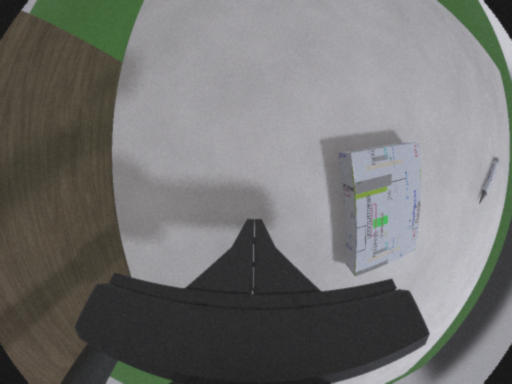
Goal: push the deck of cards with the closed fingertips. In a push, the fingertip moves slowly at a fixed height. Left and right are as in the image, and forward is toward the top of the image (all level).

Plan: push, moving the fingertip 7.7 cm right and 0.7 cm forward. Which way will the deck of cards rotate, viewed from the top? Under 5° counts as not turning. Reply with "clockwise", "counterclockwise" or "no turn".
no turn
